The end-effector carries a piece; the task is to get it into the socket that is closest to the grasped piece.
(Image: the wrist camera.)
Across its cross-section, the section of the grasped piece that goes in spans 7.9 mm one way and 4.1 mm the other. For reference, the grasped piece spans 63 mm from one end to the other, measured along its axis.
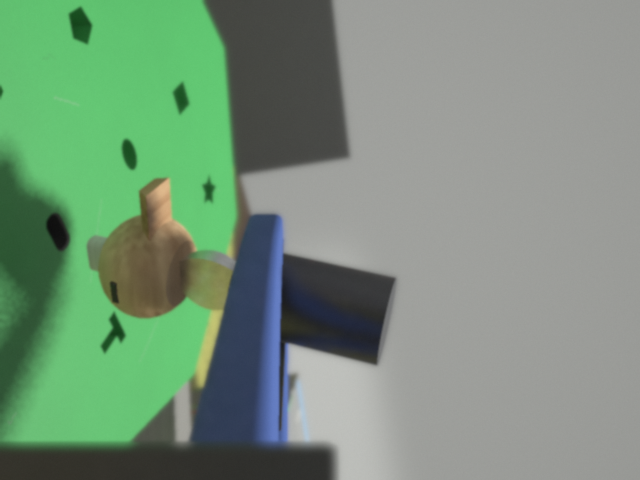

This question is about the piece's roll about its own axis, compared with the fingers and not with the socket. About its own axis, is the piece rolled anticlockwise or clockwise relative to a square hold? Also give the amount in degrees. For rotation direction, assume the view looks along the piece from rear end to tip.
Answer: 15° clockwise
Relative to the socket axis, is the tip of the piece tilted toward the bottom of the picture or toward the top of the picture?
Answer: Up
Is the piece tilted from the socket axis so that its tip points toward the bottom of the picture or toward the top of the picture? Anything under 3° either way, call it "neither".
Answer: Up
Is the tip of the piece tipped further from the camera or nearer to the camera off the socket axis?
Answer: Nearer
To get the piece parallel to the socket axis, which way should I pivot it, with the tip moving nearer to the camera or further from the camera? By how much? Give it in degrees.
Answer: 4° further
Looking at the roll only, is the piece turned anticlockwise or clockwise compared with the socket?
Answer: Clockwise
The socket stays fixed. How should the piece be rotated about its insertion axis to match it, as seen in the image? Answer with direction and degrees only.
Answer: counterclockwise 10 degrees
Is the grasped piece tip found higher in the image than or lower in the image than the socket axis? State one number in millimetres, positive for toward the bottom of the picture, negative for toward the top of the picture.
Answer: 4
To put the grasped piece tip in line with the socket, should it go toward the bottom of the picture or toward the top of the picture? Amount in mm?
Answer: 4 mm up
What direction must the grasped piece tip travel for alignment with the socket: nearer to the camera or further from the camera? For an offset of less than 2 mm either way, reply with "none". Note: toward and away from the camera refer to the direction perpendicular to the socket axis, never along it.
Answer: none
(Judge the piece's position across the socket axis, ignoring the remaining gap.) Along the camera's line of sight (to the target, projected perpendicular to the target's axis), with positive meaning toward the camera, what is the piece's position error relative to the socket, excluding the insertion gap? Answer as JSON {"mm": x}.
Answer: {"mm": 1}
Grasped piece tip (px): [93, 252]
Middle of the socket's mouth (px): [58, 232]
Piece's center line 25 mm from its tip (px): [202, 278]
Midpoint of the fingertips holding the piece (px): [270, 270]
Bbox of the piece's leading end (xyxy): [86, 234, 100, 270]
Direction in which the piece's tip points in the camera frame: [-0.96, -0.20, 0.20]
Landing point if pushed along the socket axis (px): [53, 250]
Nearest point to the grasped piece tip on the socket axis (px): [97, 233]
